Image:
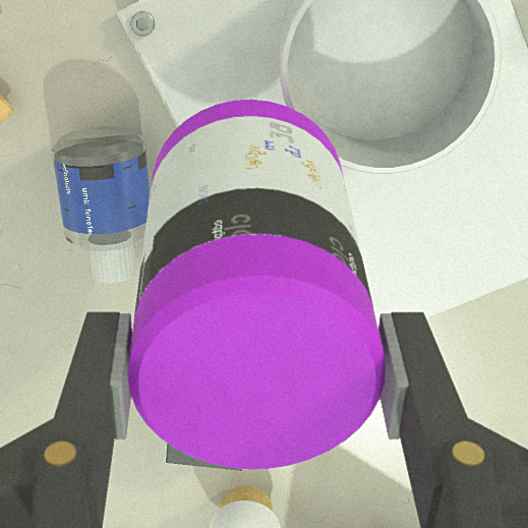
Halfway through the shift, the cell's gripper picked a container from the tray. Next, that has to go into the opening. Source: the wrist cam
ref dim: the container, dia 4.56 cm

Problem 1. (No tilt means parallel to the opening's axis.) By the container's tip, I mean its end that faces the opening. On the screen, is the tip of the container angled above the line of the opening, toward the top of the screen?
Yes
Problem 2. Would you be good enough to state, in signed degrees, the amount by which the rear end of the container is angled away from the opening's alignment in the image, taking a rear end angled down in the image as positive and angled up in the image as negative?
+11.1°
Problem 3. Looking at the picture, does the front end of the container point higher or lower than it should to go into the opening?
higher
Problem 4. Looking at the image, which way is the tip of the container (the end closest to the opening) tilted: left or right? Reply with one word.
left
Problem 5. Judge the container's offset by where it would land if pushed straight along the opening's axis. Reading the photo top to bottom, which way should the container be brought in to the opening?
Toward the top
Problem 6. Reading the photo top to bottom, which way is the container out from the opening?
Toward the bottom
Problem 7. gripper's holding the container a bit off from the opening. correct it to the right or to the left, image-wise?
to the right
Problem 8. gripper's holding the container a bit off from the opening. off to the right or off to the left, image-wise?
to the left
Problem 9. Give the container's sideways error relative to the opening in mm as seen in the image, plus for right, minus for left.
-33.0 mm
